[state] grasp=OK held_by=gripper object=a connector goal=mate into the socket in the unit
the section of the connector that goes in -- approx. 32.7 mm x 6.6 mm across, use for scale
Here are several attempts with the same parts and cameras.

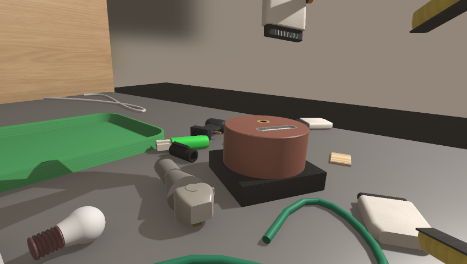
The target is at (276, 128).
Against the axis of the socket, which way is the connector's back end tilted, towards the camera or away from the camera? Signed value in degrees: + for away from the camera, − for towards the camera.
+13
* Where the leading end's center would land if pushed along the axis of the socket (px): (275, 125)
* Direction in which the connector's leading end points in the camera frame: [-0.02, 1.00, 0.05]

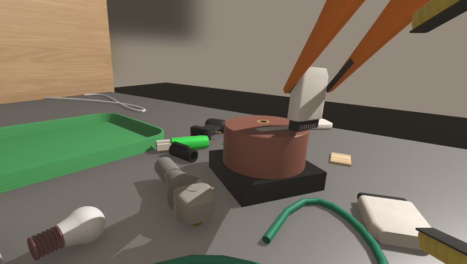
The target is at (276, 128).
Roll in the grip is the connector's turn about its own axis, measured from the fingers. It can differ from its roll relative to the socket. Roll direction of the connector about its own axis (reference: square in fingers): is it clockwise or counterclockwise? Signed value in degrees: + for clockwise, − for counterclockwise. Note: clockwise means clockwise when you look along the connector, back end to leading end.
-17
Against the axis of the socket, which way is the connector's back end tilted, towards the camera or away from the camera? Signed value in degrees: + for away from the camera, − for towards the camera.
+3
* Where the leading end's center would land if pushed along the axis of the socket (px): (303, 129)
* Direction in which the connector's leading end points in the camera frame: [-0.08, 0.97, 0.24]

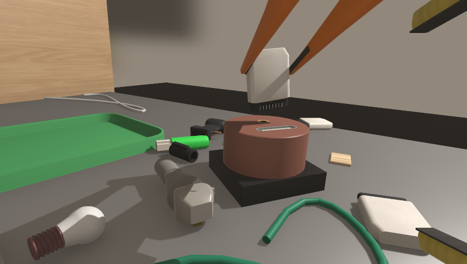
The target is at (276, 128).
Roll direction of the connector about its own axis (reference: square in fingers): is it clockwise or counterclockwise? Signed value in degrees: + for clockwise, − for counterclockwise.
0
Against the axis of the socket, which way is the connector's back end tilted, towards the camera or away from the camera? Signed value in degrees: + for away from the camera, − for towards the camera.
-4
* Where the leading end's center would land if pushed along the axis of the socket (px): (268, 123)
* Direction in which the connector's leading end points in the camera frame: [0.08, 0.94, 0.33]

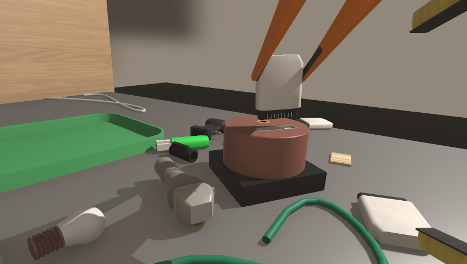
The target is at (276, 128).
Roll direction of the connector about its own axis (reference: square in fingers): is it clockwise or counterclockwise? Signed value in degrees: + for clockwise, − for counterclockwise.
+8
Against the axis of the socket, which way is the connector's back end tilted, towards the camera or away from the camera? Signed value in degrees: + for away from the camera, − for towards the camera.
-2
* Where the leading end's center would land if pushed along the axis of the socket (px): (276, 128)
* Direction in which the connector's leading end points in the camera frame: [0.01, 0.95, 0.30]

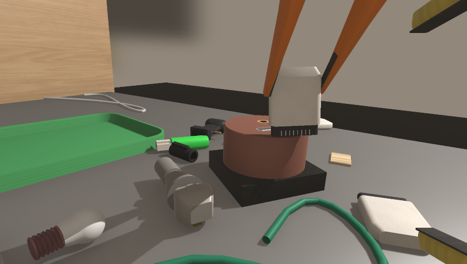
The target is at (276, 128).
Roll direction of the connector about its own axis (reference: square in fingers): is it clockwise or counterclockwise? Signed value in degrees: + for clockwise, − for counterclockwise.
+12
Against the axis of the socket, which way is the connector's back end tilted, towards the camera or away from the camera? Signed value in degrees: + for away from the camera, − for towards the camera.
+6
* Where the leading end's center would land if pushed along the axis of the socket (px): (294, 136)
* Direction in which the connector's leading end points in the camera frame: [0.03, 0.98, 0.17]

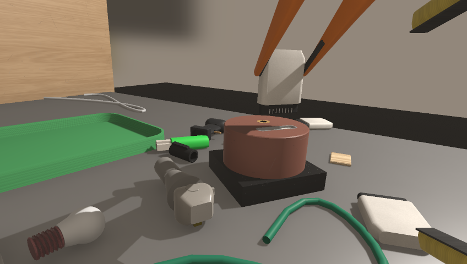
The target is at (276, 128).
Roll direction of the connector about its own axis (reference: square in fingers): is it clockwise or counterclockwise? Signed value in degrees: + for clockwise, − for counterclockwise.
0
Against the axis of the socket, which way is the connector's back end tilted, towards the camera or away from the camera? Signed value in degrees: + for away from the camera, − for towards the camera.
0
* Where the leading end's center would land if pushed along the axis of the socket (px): (276, 128)
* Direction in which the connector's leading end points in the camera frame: [-0.04, 0.96, 0.28]

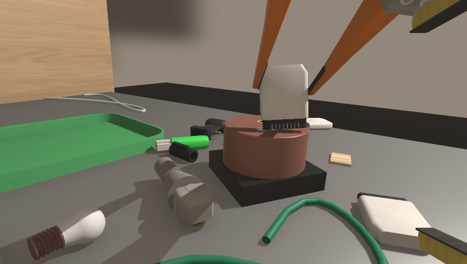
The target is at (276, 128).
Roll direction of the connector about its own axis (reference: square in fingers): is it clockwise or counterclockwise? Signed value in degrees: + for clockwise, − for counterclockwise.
+2
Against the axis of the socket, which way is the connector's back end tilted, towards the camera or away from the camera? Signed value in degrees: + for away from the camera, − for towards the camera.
+9
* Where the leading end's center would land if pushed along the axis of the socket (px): (284, 131)
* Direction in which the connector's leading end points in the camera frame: [0.05, 0.99, 0.11]

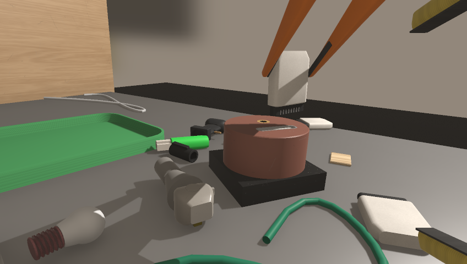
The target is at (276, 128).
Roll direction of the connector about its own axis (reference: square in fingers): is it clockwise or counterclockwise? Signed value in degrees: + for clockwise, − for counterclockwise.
-11
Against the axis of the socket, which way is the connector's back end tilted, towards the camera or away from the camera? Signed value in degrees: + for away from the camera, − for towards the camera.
-1
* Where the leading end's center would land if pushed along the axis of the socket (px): (285, 127)
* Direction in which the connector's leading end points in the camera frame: [0.00, 0.95, 0.30]
